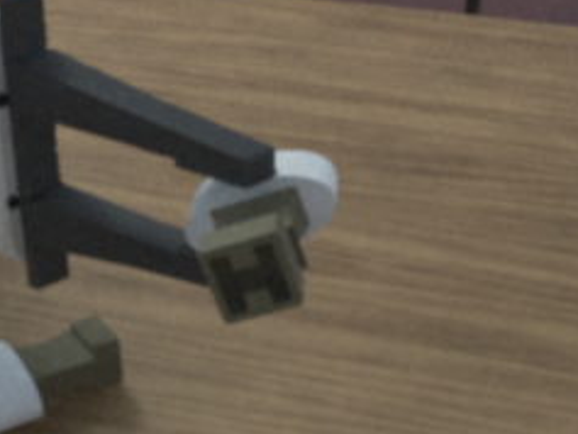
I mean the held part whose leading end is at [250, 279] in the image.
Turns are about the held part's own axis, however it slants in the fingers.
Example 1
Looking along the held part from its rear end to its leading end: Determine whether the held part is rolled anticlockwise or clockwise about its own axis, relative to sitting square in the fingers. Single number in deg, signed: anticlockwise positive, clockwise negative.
-19
